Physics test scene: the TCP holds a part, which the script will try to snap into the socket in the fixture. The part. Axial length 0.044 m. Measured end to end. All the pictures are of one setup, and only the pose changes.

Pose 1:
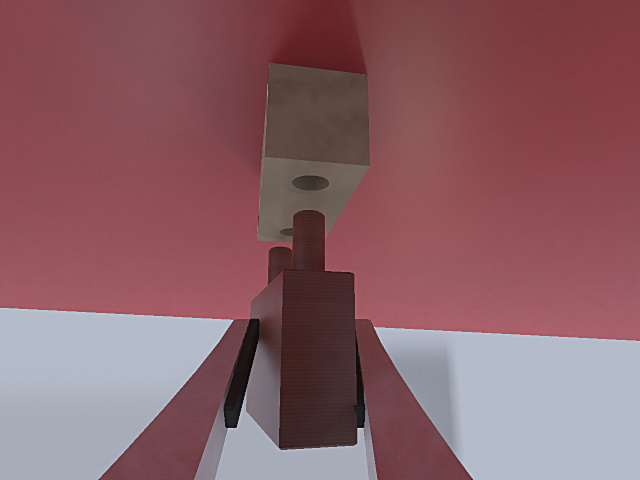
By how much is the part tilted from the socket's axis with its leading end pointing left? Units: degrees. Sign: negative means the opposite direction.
0

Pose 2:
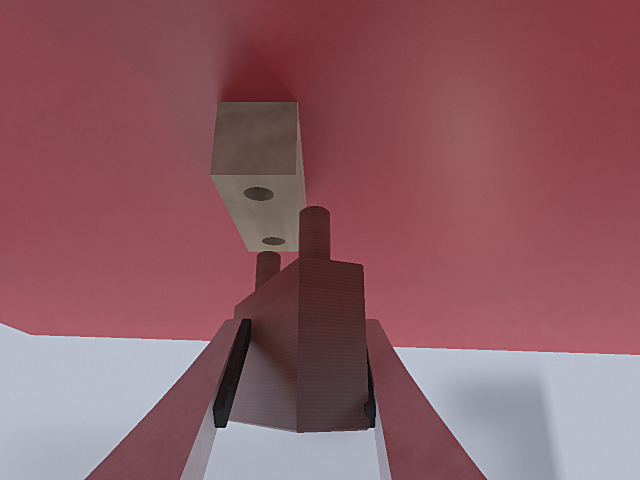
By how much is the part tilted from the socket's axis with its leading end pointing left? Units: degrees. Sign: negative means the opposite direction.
0

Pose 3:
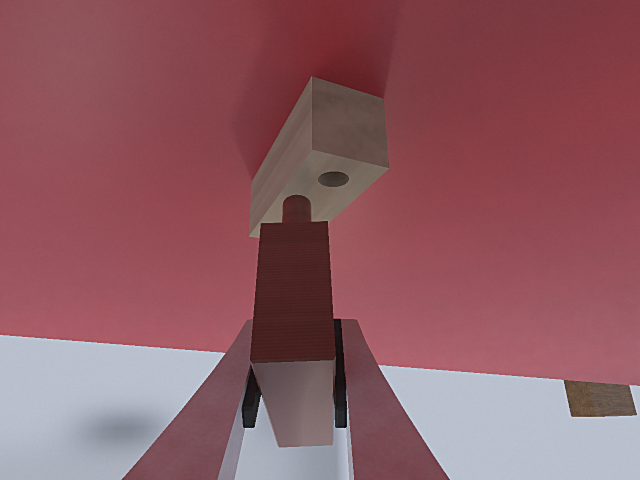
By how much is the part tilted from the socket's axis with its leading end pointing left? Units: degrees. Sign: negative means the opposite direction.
1

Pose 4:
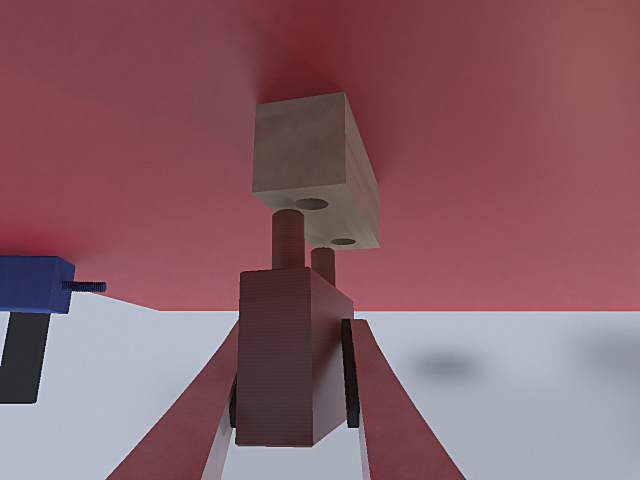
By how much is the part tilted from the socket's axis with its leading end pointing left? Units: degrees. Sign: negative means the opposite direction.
1

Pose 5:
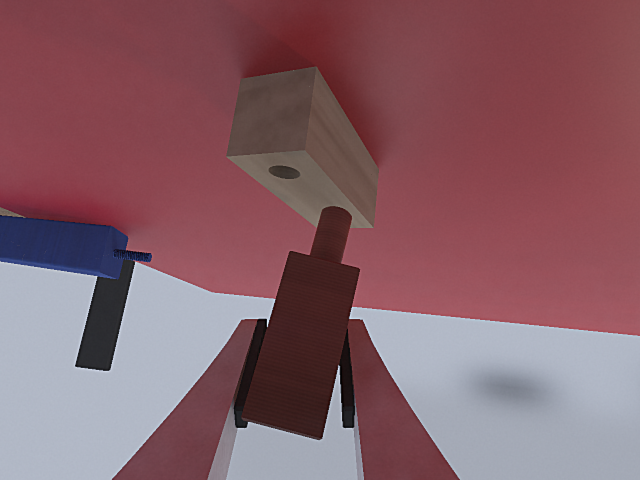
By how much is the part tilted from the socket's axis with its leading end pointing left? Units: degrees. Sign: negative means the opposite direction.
-8

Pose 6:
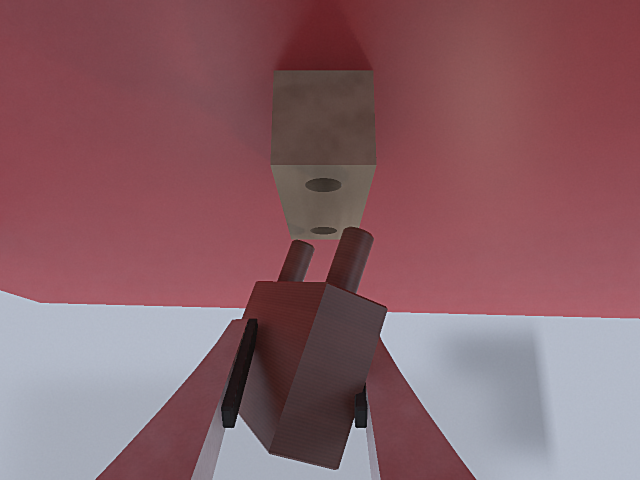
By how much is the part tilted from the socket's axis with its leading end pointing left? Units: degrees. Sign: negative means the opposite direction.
-19

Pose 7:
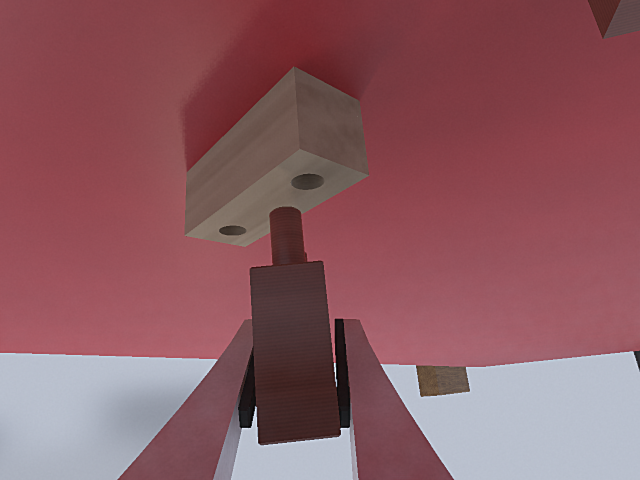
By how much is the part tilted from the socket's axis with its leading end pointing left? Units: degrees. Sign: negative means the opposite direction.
1

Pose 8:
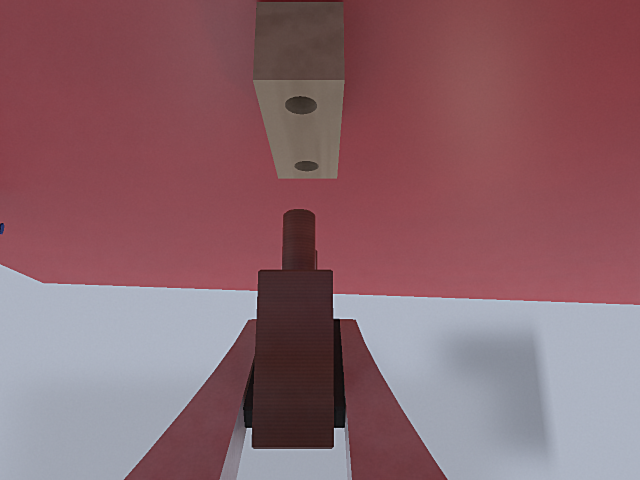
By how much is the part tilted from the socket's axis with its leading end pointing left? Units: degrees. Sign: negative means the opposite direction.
0
